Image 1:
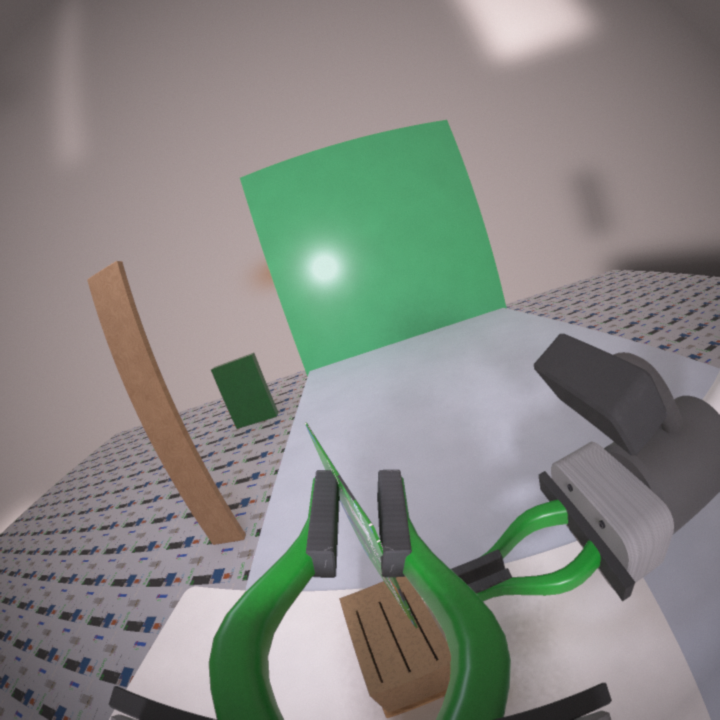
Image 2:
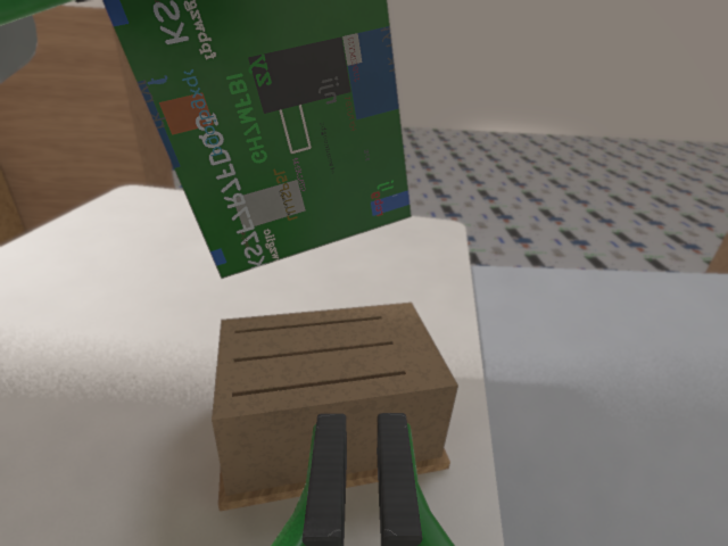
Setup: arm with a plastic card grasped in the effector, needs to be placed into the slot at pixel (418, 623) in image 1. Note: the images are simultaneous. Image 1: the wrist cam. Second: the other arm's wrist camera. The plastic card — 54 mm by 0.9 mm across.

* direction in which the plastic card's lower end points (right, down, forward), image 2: [0.16, 0.82, 0.55]
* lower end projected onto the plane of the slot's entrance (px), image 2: (320, 370)
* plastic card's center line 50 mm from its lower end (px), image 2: (267, 37)
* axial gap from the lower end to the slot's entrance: 45.2 mm
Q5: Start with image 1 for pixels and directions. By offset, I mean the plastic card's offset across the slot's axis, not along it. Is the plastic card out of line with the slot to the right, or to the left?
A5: left
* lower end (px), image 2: (320, 246)
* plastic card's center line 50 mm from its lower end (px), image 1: (361, 531)
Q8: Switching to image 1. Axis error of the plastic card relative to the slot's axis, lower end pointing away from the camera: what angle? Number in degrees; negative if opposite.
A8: 12.8
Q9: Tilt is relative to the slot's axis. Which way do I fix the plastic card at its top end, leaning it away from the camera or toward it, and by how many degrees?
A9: Away from the camera, 12.8°
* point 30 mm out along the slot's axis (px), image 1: (406, 597)
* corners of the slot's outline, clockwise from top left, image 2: (235, 392), (402, 371), (403, 374), (235, 395)
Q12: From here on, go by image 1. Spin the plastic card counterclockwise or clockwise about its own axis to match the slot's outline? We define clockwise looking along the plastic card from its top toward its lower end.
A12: clockwise
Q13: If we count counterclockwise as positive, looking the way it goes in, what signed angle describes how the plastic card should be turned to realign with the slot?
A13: -7.2°
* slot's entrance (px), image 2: (322, 382)
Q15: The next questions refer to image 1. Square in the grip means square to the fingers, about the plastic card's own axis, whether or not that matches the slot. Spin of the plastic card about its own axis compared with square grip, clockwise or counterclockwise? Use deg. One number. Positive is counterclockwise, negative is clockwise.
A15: 25.0
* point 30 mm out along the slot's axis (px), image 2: (323, 304)
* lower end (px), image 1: (387, 585)
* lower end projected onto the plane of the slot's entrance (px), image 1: (409, 627)
